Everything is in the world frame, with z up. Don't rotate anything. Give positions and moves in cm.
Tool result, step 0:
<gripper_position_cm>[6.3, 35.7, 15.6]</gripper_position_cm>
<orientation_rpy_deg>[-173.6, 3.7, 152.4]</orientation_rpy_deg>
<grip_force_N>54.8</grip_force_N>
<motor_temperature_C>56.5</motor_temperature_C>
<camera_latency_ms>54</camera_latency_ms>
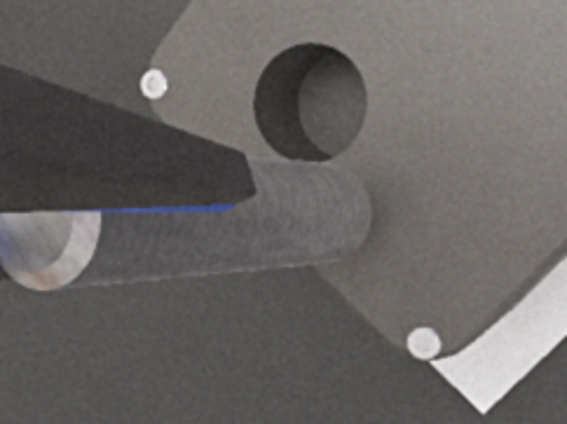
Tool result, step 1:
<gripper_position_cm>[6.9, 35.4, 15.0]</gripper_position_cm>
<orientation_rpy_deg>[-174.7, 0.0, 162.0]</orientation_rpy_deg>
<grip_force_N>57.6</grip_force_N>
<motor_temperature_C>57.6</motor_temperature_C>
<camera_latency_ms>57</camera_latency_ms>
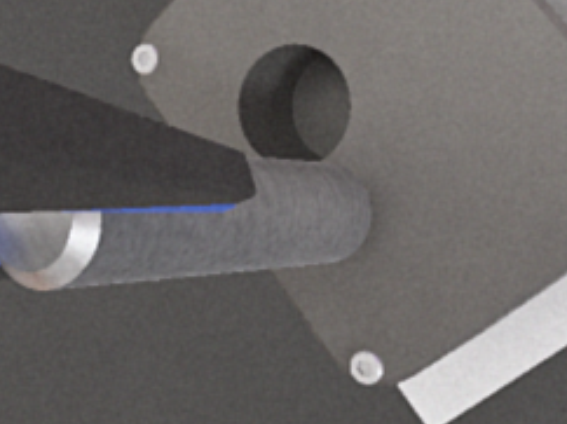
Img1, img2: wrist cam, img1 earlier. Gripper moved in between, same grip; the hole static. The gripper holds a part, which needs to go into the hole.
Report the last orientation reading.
[-174.7, 0.0, 162.0]
